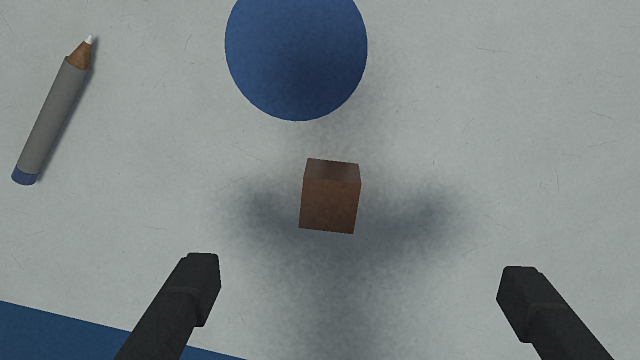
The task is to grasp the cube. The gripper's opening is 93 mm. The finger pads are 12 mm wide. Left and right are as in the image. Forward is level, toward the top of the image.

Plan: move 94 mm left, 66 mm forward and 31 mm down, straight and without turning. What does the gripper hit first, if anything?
The cylinder

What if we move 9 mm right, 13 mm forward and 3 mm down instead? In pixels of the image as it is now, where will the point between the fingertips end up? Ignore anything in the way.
(387, 237)

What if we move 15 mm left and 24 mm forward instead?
(311, 213)

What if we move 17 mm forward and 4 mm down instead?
(359, 226)
